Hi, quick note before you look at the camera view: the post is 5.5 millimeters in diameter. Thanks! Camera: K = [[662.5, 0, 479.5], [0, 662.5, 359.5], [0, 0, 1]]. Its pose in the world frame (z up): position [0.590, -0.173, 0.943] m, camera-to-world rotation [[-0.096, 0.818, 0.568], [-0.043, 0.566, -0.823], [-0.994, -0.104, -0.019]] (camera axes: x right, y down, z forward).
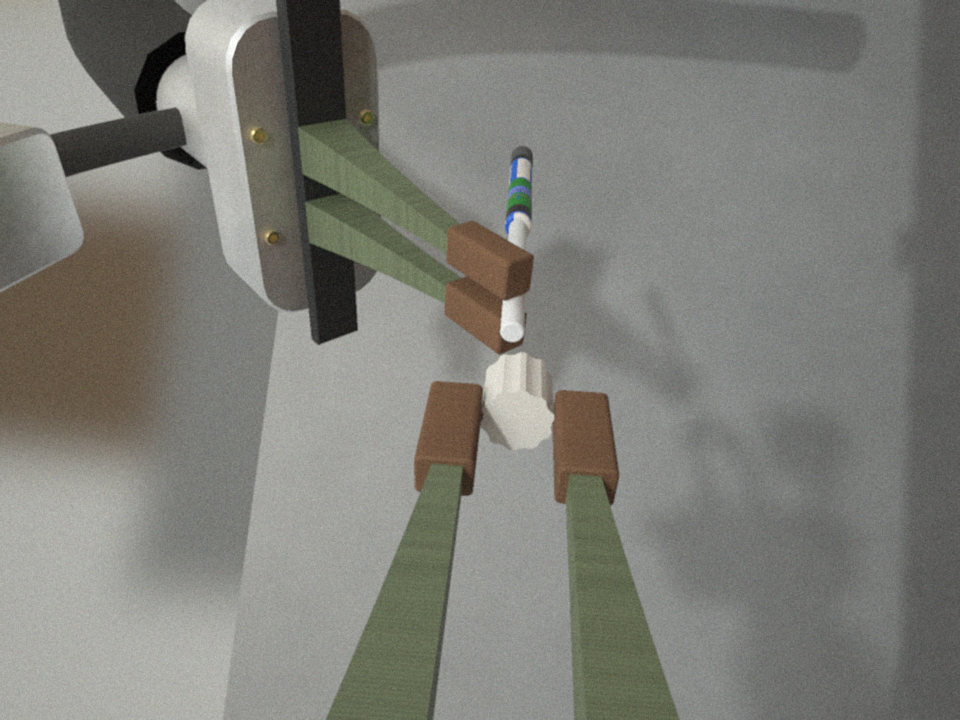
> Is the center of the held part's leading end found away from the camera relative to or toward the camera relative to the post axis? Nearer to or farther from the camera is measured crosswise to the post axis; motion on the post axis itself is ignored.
away

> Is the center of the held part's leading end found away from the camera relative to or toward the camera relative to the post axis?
away

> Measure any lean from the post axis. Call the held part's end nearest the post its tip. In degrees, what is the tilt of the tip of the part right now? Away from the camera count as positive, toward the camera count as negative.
+4°

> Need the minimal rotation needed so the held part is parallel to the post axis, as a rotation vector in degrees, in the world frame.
[0, 0, -4]

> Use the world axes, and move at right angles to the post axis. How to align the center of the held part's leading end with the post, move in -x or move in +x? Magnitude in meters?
-x, 0.0043 m

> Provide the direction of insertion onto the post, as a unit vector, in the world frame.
[0.00, -1.00, -0.03]

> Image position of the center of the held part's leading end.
(518, 381)

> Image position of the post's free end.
(512, 332)

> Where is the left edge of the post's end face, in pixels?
(500, 332)

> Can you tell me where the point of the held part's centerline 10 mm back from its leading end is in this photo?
(517, 407)

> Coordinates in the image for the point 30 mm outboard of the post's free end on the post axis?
(507, 414)

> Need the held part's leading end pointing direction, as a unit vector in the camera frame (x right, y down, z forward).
[0.07, -0.50, 0.86]

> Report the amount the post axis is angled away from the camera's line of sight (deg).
32 degrees

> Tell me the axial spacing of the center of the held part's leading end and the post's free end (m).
0.0129 m

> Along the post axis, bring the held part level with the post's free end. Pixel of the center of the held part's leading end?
(519, 349)

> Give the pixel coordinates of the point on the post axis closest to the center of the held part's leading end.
(510, 364)

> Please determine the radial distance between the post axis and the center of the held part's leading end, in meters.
0.0049 m

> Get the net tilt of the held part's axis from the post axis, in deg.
4 degrees
